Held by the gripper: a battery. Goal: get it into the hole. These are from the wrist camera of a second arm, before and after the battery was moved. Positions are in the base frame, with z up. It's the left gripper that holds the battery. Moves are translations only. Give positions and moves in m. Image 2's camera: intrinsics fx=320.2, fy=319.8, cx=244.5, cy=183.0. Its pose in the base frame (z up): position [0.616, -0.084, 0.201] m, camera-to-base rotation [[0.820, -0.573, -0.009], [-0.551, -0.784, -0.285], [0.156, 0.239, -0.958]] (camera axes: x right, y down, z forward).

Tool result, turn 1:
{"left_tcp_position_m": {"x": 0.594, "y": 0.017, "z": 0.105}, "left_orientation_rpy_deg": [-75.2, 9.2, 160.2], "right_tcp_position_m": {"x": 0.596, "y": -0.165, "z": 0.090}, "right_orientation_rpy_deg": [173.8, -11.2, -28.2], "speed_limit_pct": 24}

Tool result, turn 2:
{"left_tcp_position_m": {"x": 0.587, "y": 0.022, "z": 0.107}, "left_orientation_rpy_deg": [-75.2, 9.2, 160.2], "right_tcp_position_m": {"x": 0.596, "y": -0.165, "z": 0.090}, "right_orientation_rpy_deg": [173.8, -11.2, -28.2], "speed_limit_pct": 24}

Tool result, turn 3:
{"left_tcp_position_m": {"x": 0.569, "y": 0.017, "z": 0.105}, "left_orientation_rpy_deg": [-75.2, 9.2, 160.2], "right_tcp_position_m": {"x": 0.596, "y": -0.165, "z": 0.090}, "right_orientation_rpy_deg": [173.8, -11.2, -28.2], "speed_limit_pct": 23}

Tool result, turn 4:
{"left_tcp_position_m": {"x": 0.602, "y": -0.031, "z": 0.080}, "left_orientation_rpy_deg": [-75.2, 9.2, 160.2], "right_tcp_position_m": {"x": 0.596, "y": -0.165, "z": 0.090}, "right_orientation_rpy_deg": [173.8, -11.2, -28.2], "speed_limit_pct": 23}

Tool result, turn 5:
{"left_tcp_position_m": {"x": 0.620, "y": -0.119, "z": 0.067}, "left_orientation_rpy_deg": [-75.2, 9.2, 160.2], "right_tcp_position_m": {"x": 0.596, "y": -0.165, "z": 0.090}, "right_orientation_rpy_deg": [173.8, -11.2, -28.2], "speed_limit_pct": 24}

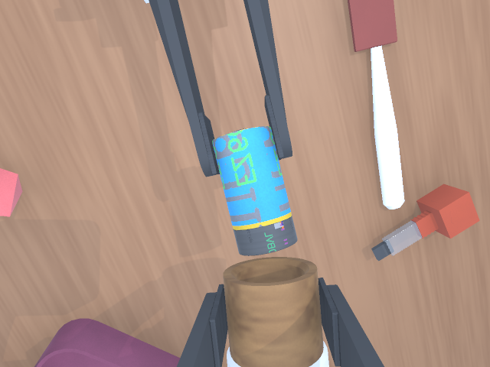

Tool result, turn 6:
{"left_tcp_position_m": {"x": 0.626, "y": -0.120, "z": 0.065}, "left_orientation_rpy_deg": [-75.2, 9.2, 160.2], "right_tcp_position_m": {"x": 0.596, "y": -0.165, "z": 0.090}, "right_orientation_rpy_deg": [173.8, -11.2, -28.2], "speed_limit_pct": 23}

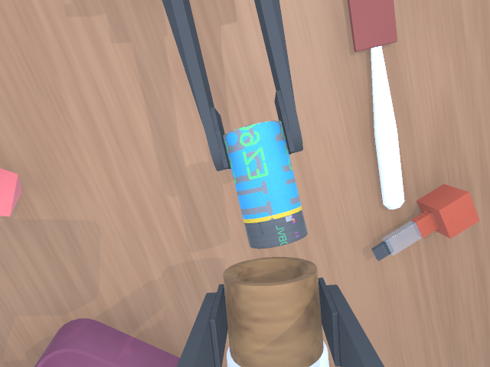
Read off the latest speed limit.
23%
